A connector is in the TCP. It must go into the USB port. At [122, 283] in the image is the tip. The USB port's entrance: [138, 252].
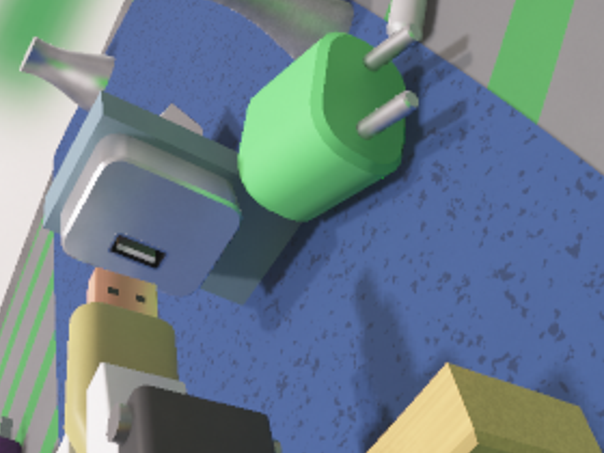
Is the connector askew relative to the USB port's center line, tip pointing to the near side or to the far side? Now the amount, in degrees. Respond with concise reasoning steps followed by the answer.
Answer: If it were straight, the connector would be seen about 35° from end-on
It's seen about 39° from end-on
Its rear end leans 39 - 35 = 4° to the far side, so its tip points to the near side
=> 4° to the near side
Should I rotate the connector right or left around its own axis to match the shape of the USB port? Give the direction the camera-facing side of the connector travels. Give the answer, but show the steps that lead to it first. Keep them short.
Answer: Across its tip, its midline runs from [91, 275] to [152, 292]
Matched to the USB port, that would run from [92, 272] to [151, 294]
So it's rolled about 6° left
=> Right
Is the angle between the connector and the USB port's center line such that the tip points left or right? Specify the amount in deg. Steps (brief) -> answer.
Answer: Tip at [122, 283]
20 mm back along its center line: [123, 360]
If it were straight, that would be at [128, 352]
The difference has a component of 5.8 px left
At about 6.03 px/mm, that's 5.8 / 6.03 = 1.0 mm
Its rear end leans asin(1.0 / 20) = 3° that way, so its tip points right
=> 3° right
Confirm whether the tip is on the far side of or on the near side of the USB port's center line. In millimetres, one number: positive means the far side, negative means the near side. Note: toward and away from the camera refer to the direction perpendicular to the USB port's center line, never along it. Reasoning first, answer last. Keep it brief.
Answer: Tip at [122, 283], USB port at [138, 252]
Gap along the axis ≈ 34.7 mm
Pushed straight in, it lands at [115, 194]
Its miss has a component of 59.7 px to the near side
Scale that way ≈ 3.81 px/mm
Offset = 59.7 / 3.81 = 15.7 mm
=> -15.7
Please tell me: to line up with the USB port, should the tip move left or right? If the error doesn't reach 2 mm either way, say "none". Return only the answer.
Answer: Right
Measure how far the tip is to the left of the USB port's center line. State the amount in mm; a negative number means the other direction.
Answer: +3.9
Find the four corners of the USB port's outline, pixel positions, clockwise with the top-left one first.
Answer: [118, 234], [166, 253], [156, 269], [109, 250]
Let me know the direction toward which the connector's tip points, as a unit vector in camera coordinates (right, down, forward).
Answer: [-0.08, -0.73, 0.68]
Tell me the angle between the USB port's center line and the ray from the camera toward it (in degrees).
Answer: 33
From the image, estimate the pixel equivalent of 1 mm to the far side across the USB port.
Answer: 3.6
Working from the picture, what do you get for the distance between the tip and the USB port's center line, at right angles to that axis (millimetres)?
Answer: 16.1
